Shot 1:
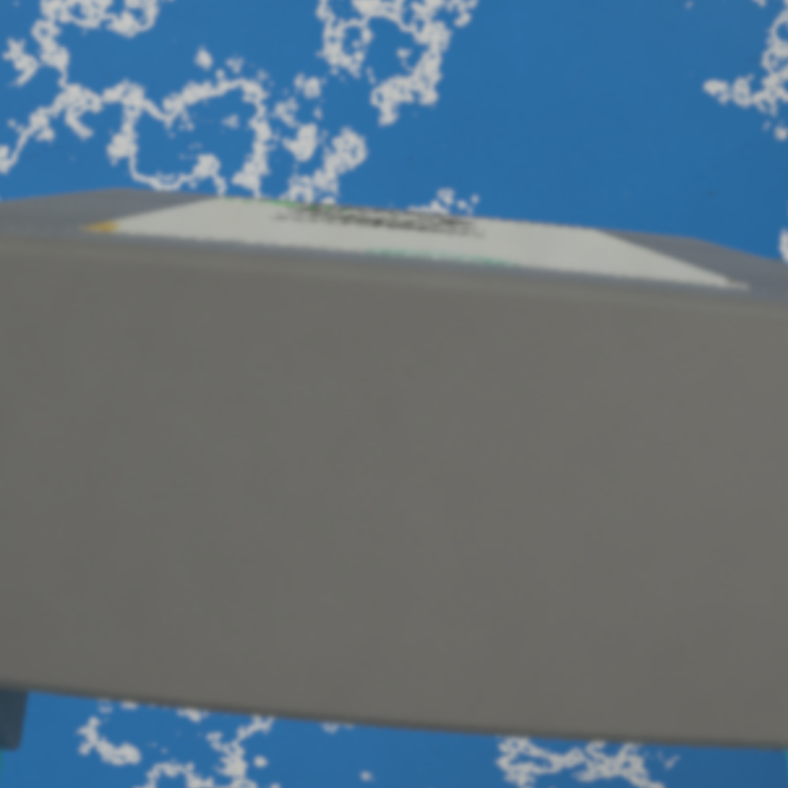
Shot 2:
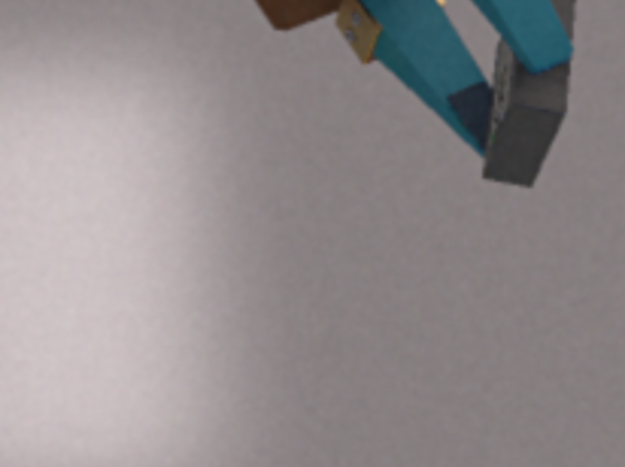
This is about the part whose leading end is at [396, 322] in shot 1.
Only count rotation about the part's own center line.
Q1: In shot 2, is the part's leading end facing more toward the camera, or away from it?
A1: toward
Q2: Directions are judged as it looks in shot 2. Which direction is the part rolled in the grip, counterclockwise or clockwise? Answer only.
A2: counterclockwise
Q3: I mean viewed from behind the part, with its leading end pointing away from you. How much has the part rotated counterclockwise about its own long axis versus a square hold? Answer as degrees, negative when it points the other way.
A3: -5
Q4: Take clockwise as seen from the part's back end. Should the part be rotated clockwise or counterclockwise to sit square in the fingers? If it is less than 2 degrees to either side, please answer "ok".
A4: counterclockwise
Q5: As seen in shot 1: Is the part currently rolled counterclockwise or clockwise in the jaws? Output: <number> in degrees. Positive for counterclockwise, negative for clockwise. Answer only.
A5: -5
